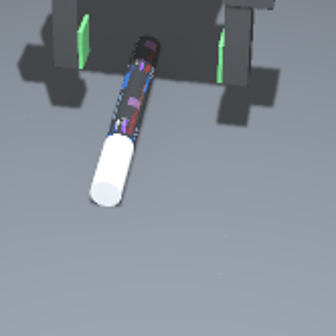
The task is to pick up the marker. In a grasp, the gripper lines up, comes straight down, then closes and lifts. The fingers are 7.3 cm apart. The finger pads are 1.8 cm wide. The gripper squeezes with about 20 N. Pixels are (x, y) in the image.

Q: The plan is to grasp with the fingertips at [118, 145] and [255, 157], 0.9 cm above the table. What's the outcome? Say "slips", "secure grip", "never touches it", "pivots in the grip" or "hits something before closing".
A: hits something before closing
